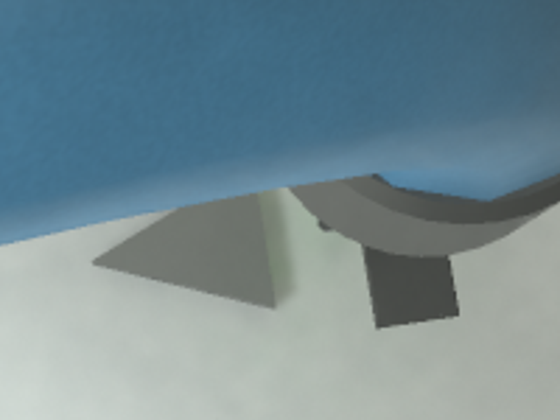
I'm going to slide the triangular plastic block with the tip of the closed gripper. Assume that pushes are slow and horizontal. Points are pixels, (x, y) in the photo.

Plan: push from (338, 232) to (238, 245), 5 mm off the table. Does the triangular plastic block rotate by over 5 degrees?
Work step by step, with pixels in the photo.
In the photo, it goes mostly left.
The center of mass is at (206, 245).
The push's line passes through the center of mass.
Pushing left, through the center of mass, slides it with almost no turn.
Answer: No
